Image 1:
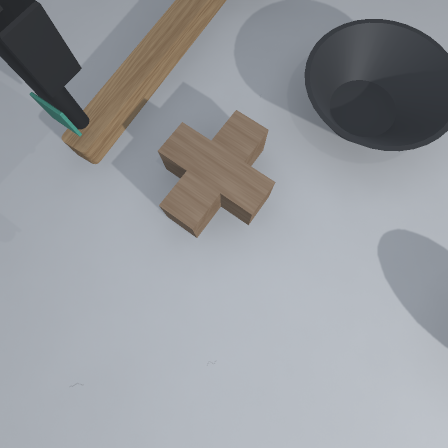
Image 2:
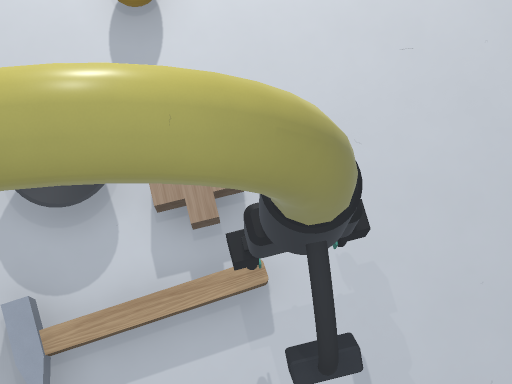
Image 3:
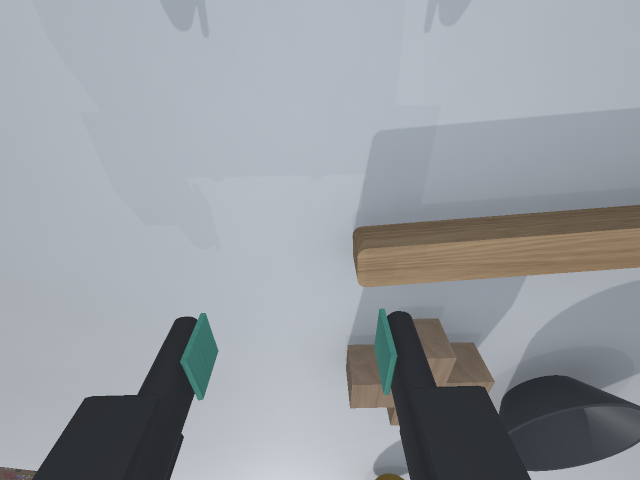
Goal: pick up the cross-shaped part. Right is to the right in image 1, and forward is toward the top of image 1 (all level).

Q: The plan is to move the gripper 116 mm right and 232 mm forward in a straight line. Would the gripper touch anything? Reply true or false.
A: false
